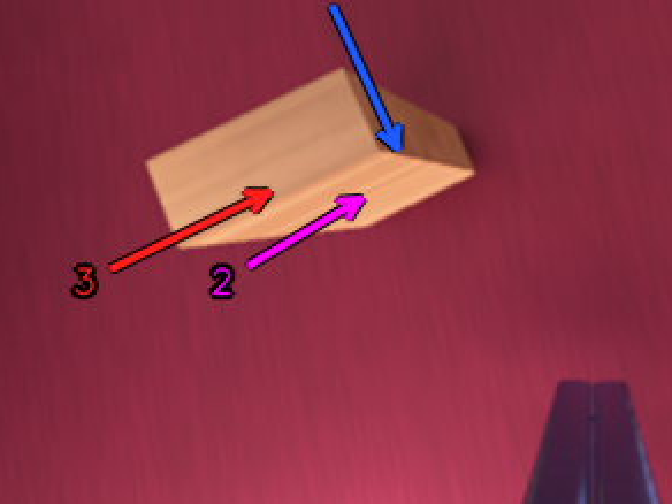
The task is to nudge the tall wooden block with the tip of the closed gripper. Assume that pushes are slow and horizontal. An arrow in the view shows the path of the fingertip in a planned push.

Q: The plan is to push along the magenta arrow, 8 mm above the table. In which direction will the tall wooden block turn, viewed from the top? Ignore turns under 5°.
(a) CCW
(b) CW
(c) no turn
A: c
